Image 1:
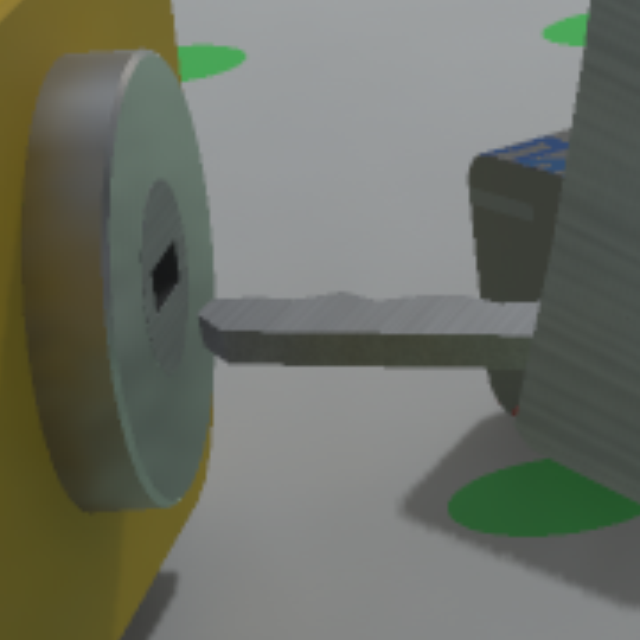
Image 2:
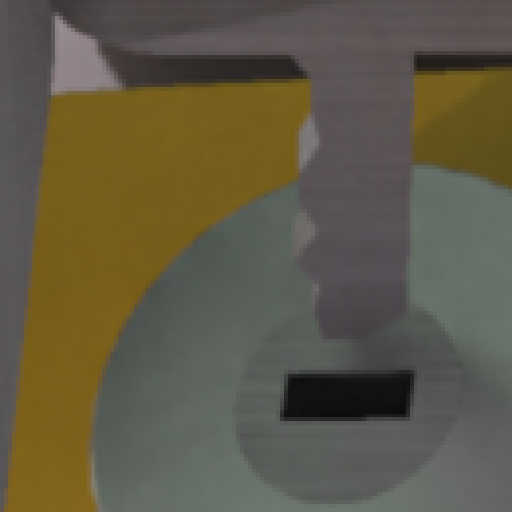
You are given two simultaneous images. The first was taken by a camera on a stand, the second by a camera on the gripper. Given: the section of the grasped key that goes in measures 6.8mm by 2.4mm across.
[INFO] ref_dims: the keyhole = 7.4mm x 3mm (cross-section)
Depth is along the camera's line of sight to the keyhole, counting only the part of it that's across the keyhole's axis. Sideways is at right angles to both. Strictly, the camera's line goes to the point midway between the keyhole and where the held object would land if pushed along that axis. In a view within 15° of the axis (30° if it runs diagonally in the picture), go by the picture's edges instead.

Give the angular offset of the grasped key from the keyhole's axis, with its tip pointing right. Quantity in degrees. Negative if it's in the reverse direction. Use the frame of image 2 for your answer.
-13
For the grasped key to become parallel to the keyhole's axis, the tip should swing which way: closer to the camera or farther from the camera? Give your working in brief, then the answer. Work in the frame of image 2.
Tip at (342, 318)
30 mm back along its center line: (340, 20)
If it were straight, that would be at (155, 7)
The difference has a component of 89.5 px closer to the camera
At about 16.46 px/mm, that's 89.5 / 16.46 = 5.4 mm
Its rear end leans asin(5.4 / 30) = 10° that way, so its tip points farther from the camera
Final answer: closer
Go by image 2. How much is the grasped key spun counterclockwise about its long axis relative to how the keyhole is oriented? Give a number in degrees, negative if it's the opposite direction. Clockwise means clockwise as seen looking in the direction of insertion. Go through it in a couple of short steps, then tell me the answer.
Across its tip, its midline runs from (323, 319) to (361, 318)
Matched to the keyhole, that would run from (323, 316) to (361, 321)
So it's rolled about 8° counterclockwise
Final answer: 8
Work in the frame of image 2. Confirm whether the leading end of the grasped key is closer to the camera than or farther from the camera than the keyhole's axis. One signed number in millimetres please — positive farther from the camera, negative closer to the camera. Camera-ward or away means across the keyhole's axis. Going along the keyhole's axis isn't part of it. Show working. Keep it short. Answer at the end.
Image 2: tip at (342, 318), keyhole at (347, 396)
Image 1: tip at (207, 323), keyhole at (165, 276)
Let g be the gap along the axis, d the offset away from image 2's camera, and s the offset to the right in image 2
s ≈ 2.0 mm
In image 2 it looks 3.6 mm out along the axis: 0.55 g + 0.84 d - 0.01 s = 3.6
In image 1 it looks 2.6 mm out along the axis: 0.97 g + 0.18 d - 0.14 s = 2.6
Solving: g = 2.5 mm, d = 2.7 mm
Final answer: 2.7
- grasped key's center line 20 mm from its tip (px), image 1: (485, 327)
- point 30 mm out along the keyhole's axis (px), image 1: (621, 245)
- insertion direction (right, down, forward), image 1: [-1.00, 0.07, 0.01]
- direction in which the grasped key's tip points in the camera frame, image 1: [-0.95, 0.02, 0.30]
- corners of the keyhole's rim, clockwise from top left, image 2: (286, 373), (415, 370), (409, 420), (278, 422)
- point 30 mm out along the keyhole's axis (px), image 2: (161, 96)
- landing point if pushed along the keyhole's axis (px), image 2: (355, 340)
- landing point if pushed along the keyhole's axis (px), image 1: (170, 325)
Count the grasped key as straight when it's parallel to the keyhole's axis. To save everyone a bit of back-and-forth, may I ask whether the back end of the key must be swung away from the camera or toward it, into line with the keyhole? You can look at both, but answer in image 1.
Away
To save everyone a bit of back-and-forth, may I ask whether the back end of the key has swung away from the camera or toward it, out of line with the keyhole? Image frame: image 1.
Toward
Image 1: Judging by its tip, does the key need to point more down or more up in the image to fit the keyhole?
down
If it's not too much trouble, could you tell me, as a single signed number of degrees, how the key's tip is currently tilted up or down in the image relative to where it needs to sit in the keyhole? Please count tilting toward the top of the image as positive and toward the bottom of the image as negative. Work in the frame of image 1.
+4°
